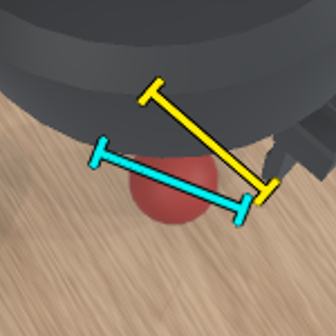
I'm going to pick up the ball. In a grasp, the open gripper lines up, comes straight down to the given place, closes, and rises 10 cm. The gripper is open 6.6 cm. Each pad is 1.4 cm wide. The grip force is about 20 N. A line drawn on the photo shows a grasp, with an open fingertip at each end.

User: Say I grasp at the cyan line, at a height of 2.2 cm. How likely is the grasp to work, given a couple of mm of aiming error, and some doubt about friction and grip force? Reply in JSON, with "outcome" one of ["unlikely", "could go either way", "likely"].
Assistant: {"outcome": "likely"}
